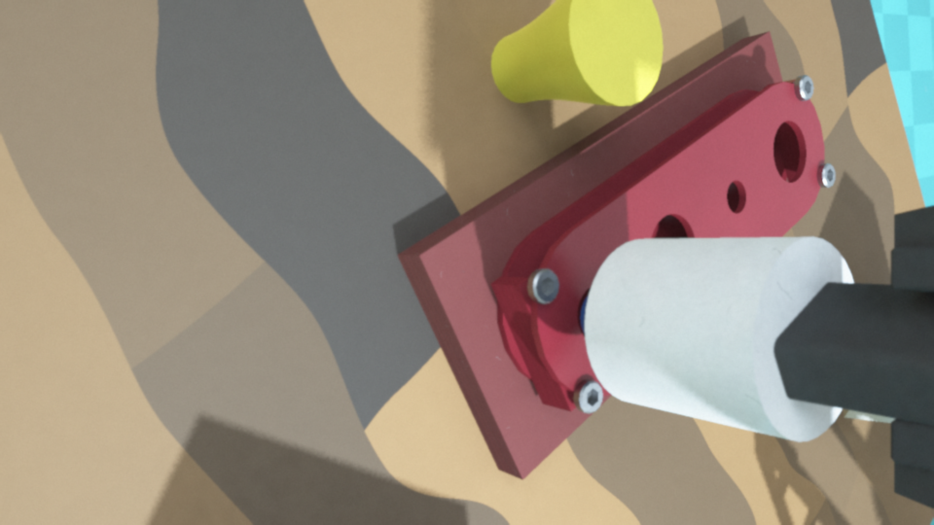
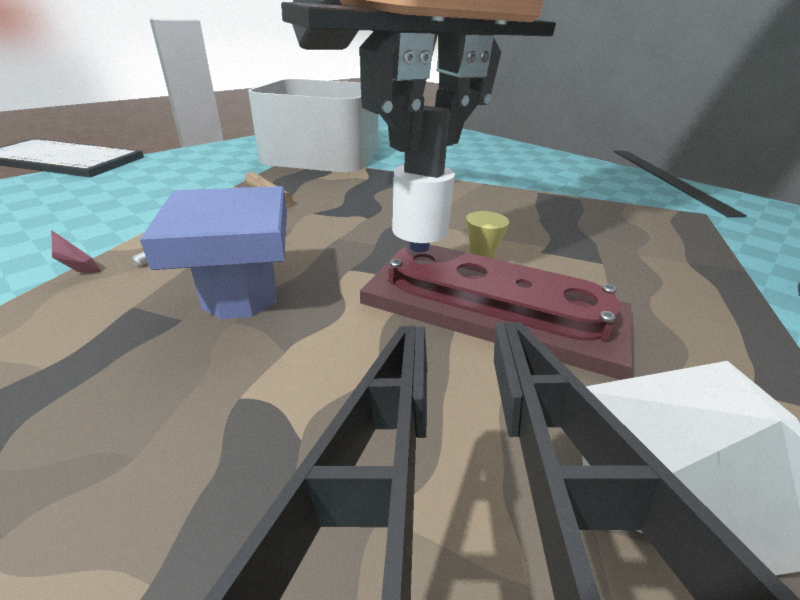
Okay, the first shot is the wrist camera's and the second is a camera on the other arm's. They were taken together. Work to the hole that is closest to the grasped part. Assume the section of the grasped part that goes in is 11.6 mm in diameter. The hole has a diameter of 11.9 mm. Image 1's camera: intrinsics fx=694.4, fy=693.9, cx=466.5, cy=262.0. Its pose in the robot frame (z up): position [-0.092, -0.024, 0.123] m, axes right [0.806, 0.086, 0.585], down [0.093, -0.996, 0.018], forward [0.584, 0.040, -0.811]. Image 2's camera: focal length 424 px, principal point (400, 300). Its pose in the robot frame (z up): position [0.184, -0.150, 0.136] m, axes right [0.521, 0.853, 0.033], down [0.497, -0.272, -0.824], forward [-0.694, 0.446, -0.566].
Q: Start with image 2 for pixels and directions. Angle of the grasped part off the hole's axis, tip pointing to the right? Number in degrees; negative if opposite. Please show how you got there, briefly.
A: Tip at (419, 247)
50 mm back along its center line: (425, 157)
If it were straight, that would be at (425, 157)
The difference has a component of 0.0 px to the left
At about 2.03 px/mm, that's 0.0 / 2.03 = 0.0 mm
Its rear end leans asin(0.0 / 50) = 0° that way
=> 0
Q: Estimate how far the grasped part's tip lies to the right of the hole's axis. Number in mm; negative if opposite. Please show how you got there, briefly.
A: Tip at (419, 247), hole at (423, 259)
Gap along the axis ≈ 5.0 mm
Pushed straight in, it lands at (418, 255)
Its miss has a component of 5.4 px to the left
Scale that way ≈ 1.78 px/mm
Offset = 5.4 / 1.78 = 3.0 mm
=> -3.0
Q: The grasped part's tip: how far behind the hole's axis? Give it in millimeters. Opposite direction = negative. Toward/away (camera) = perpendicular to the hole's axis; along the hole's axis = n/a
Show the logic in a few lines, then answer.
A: Image 2: tip at (419, 247), hole at (423, 259)
Image 1: tip at (600, 316), hole at (598, 313)
Let g be the gap along the axis, d the offset away from image 2's camera, and s the offset to the right in image 2
s ≈ -3.0 mm
In image 2 it looks 6.1 mm out along the axis: 0.88 g + 0.48 d = 6.1
In image 1 it looks 0.4 mm out along the axis: 0.73 g - 0.57 d + 0.39 s = 0.4
Solving: g = 5.0 mm, d = 3.6 mm
=> 3.6
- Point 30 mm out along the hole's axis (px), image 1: (726, 326)
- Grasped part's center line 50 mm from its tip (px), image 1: (863, 344)
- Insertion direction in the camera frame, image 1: [-0.59, -0.02, 0.81]
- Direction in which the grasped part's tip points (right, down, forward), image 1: [-0.59, -0.02, 0.81]
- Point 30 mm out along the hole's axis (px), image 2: (427, 208)
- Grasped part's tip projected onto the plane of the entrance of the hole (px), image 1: (582, 314)
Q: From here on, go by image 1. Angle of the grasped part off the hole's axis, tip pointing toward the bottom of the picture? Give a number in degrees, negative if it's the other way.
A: 0
